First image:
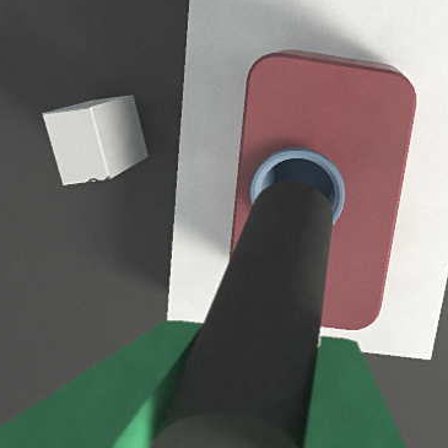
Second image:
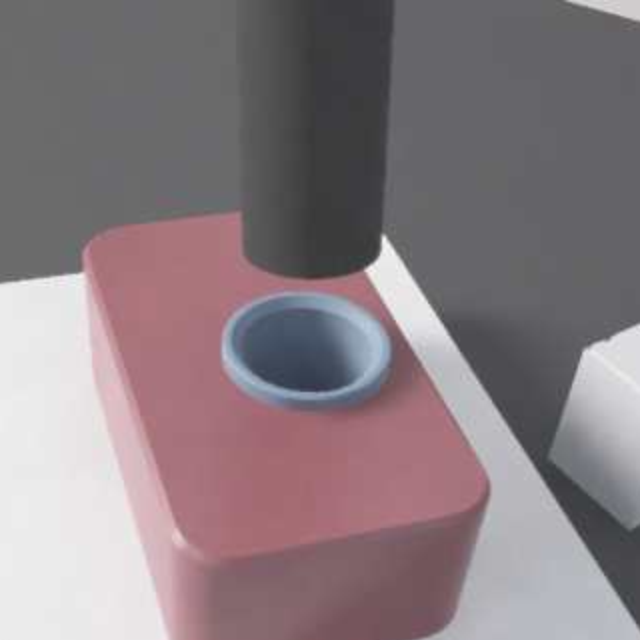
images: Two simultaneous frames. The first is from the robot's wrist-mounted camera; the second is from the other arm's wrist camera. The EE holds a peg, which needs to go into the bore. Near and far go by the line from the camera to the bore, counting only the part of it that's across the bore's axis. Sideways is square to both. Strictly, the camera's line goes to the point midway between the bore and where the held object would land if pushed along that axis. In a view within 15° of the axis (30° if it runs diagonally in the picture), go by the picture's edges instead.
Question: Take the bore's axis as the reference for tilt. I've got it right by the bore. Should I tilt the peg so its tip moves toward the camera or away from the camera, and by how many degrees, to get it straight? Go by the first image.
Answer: Tip away from the camera, 9°
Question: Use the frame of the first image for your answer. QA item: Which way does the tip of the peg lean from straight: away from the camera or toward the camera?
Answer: The tip leans 9° toward the camera.
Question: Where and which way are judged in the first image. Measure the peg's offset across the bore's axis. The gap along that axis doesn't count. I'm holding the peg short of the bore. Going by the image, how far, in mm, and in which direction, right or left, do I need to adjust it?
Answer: 0.9 mm, left
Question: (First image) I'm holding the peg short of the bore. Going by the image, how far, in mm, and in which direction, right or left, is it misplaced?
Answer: 0.9 mm, right
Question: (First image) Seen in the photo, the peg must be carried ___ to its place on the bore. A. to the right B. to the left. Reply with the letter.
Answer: B
